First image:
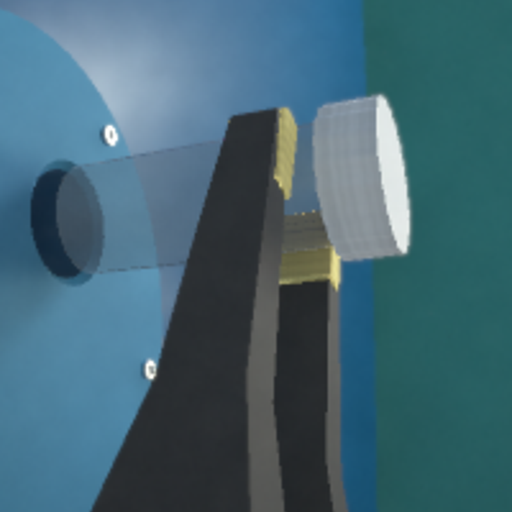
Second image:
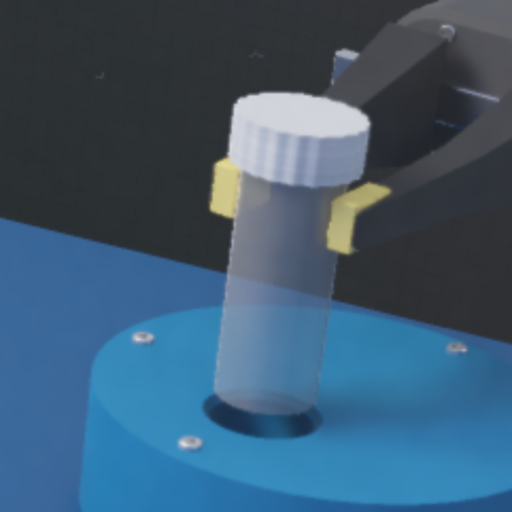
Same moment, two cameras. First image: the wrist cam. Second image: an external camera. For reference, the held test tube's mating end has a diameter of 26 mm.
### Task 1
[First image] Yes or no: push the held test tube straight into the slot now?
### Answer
Yes. It's lined up and straight, so slide it straight in.

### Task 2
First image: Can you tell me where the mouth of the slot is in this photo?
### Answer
[69, 222]

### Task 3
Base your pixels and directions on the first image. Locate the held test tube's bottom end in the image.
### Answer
[85, 220]

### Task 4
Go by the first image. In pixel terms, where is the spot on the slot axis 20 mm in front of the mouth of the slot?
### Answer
[140, 212]

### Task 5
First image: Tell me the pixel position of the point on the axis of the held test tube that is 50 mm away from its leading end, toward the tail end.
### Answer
[283, 190]

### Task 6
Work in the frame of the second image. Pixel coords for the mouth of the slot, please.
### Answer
[262, 413]

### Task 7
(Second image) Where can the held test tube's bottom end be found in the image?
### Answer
[264, 396]

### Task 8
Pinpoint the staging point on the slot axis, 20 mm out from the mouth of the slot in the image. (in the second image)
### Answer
[272, 340]

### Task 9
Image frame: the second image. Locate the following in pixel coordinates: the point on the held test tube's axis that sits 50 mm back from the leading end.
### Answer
[289, 208]

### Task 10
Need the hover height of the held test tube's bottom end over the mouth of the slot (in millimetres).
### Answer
4.7 mm

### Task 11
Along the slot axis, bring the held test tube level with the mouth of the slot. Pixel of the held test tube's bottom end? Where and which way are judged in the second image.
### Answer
[262, 413]

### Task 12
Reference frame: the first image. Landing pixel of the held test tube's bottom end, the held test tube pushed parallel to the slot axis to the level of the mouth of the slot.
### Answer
[69, 222]
